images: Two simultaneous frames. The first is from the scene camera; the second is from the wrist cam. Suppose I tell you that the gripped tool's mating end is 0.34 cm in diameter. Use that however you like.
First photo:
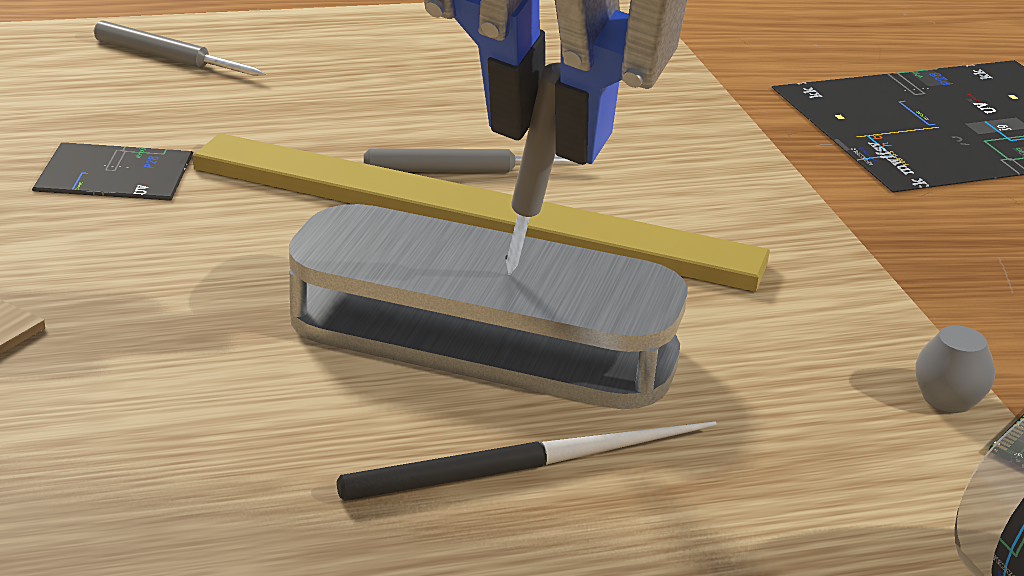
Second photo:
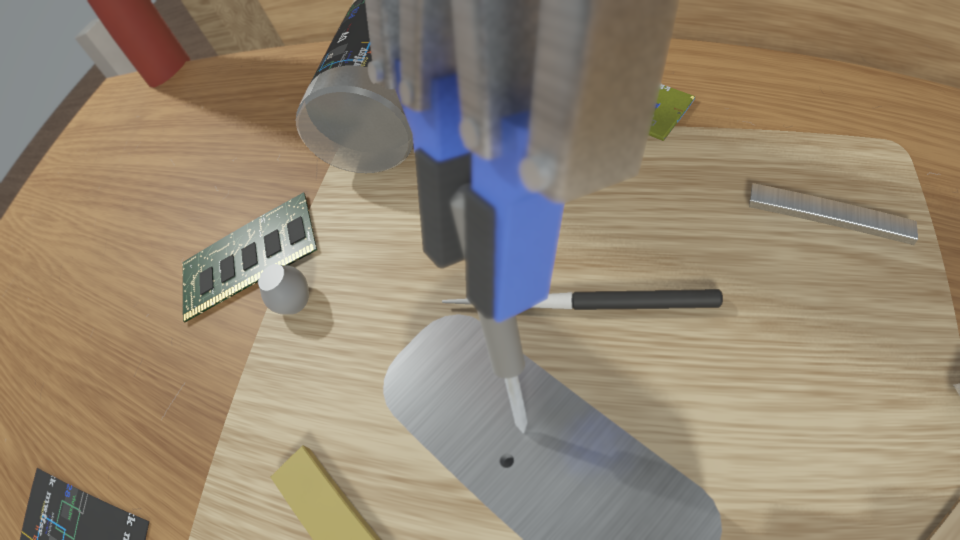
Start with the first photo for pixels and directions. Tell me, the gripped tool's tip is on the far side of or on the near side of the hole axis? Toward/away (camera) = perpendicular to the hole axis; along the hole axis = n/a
Near side
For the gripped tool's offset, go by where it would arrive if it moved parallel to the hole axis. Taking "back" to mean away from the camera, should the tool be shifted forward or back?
back
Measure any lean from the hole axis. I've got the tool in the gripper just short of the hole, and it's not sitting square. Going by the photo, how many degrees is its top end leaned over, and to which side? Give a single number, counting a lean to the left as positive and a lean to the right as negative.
-6.6°
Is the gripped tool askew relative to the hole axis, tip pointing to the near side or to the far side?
Far side
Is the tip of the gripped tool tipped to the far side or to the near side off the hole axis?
Far side
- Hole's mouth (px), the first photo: (512, 258)
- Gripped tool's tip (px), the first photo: (509, 274)
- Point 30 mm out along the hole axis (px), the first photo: (518, 164)
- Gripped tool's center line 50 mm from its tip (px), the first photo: (539, 151)
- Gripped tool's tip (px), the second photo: (523, 432)
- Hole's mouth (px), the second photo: (506, 460)
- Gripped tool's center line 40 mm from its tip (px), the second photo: (501, 335)
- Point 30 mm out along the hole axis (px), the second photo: (480, 435)
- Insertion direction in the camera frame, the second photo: [0.25, 0.52, 0.81]
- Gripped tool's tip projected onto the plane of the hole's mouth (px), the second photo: (523, 432)
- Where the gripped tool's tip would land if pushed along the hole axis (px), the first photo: (509, 275)
